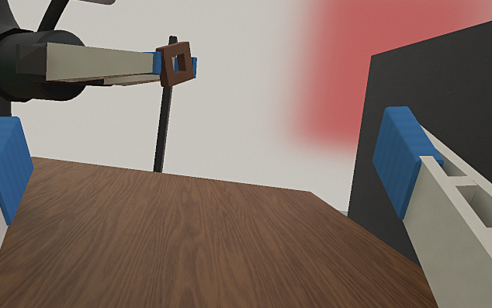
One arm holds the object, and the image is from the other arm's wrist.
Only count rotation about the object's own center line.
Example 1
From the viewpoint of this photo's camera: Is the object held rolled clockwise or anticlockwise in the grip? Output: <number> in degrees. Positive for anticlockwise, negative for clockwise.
16.6
